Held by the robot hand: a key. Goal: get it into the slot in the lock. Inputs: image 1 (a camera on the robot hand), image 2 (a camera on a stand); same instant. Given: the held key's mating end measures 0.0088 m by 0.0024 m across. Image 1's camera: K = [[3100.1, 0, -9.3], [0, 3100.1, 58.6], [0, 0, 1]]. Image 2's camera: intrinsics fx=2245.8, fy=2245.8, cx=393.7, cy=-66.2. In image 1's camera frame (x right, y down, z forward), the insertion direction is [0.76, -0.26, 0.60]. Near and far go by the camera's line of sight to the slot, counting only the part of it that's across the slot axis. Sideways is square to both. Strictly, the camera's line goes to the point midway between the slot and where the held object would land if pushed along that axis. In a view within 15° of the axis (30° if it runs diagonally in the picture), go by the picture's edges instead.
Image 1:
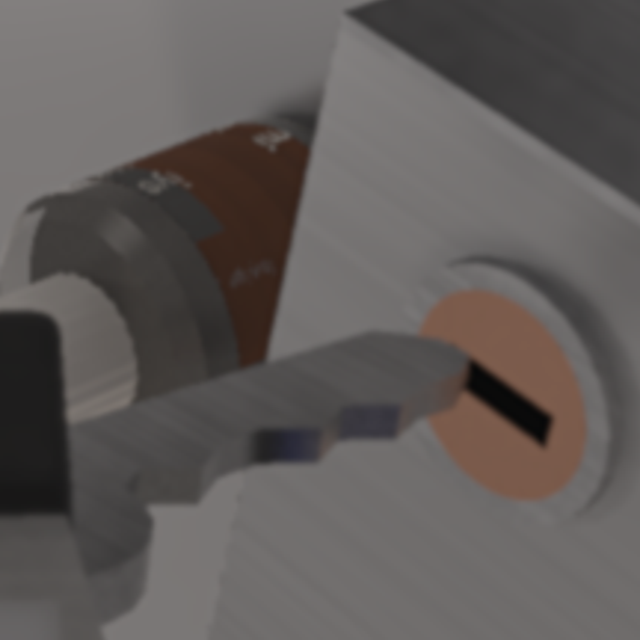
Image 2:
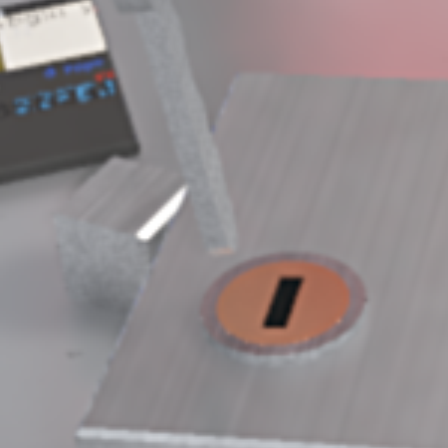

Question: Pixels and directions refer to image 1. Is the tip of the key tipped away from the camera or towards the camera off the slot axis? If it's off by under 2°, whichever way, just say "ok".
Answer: Away
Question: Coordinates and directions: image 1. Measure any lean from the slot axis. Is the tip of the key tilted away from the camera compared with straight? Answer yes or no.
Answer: yes
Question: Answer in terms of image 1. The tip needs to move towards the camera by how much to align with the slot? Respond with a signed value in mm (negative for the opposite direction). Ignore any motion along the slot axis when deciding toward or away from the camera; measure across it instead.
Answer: -4.9
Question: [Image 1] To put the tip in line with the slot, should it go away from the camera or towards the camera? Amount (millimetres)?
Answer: Away, 4.9 mm
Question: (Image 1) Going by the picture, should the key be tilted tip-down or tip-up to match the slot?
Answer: tip-up
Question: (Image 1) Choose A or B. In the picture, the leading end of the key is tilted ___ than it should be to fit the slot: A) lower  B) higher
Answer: A
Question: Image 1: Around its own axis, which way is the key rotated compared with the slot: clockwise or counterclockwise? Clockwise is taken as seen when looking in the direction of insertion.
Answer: Counterclockwise
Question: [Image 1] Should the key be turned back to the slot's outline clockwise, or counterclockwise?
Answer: clockwise
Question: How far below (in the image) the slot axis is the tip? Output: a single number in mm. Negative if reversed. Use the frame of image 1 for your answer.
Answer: -3.2
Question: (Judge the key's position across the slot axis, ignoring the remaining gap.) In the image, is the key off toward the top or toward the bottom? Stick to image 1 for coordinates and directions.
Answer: Top
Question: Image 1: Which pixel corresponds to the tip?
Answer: (451, 362)
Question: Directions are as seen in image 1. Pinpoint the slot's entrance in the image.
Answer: (498, 395)
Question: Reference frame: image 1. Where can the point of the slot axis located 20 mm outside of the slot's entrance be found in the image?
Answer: (287, 500)
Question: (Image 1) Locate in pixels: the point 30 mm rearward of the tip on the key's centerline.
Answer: (115, 472)
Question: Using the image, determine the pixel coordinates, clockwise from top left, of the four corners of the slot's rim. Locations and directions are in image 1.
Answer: (452, 342), (555, 416), (545, 450), (443, 375)
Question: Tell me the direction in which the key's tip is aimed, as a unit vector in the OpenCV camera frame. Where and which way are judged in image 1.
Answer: [0.74, -0.15, 0.65]
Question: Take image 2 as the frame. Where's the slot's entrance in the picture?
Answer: (283, 302)
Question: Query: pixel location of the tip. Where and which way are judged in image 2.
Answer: (226, 247)
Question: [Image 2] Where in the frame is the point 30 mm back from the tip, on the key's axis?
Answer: (157, 14)
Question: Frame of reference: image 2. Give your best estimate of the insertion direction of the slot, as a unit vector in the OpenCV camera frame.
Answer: [0.07, 0.88, 0.48]
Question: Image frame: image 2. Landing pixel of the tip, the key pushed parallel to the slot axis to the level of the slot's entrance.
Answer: (233, 297)
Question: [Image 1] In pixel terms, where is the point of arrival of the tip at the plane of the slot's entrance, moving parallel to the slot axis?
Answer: (521, 328)
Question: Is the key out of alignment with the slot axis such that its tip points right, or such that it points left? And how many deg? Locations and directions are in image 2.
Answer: Right, 7.2°
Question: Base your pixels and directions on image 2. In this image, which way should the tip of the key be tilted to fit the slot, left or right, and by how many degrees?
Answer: Left, 7.2 degrees
